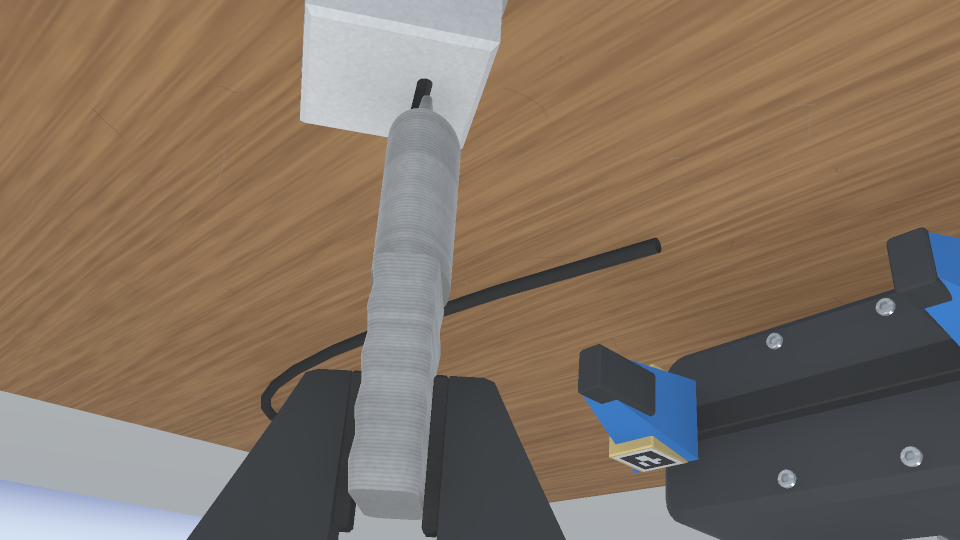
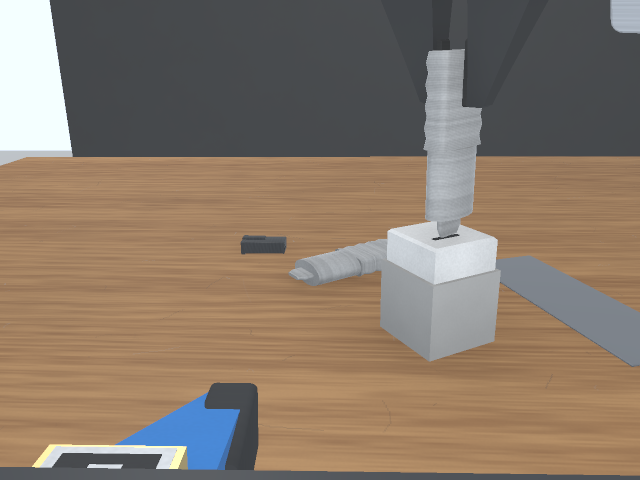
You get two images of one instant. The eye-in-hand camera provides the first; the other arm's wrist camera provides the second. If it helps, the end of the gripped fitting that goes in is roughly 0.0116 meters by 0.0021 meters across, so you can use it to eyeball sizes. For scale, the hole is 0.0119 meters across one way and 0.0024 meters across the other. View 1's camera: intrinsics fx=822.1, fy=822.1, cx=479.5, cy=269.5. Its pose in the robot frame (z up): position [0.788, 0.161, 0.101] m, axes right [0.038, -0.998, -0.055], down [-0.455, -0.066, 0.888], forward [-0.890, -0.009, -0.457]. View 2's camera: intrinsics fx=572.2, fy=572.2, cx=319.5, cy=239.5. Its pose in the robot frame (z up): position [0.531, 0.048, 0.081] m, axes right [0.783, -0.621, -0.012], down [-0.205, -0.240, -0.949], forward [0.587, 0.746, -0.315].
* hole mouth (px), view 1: (420, 102)
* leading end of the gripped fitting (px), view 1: (428, 112)
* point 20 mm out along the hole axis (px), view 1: (408, 209)
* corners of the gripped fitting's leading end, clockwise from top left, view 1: (422, 95), (432, 95), (434, 127), (425, 127)
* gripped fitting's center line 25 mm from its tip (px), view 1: (414, 251)
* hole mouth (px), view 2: (445, 237)
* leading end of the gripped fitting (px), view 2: (448, 234)
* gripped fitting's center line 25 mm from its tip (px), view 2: (451, 163)
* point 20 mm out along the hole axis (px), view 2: (449, 181)
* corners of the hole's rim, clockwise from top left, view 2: (430, 238), (456, 233), (460, 235), (434, 240)
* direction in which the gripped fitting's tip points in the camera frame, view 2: [0.03, 0.94, 0.33]
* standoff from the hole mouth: 1 mm
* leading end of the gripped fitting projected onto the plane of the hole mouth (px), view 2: (448, 238)
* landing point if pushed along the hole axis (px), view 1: (429, 105)
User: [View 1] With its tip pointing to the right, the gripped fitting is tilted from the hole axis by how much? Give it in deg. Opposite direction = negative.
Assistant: 0
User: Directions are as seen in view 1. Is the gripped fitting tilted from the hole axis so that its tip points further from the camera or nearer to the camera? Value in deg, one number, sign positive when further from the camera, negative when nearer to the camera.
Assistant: -1
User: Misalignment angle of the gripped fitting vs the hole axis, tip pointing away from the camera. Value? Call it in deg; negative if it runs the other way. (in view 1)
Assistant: -1
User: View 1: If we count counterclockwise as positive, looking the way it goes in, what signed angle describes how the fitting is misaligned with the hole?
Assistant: 12°
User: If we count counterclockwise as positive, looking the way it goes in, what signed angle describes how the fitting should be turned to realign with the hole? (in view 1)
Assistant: -12°
